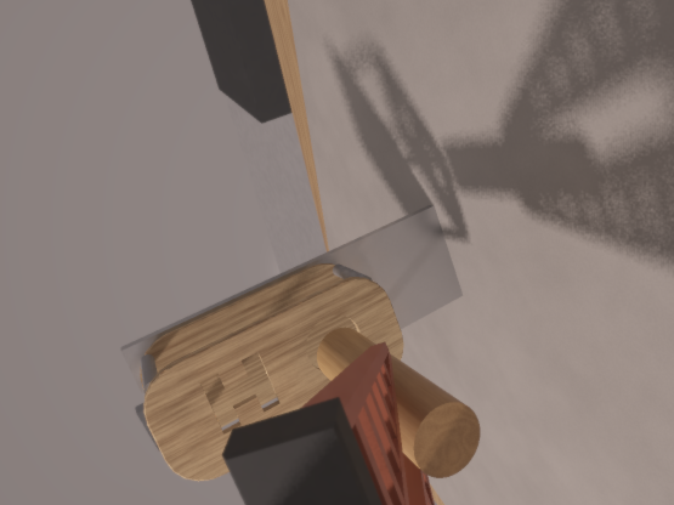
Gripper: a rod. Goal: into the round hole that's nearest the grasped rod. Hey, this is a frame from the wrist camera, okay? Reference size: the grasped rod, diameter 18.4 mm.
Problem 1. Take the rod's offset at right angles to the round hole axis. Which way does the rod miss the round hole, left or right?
left
